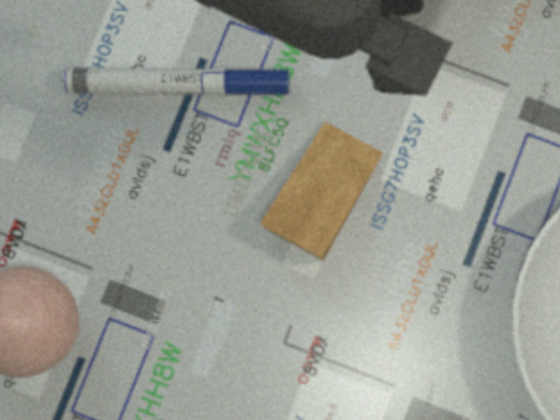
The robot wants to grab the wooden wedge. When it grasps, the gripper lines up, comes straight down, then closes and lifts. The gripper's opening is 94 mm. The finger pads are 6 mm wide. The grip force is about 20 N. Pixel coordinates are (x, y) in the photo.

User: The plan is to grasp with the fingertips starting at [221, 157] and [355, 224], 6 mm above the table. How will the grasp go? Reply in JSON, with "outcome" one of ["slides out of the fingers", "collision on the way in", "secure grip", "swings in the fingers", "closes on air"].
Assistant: {"outcome": "secure grip"}
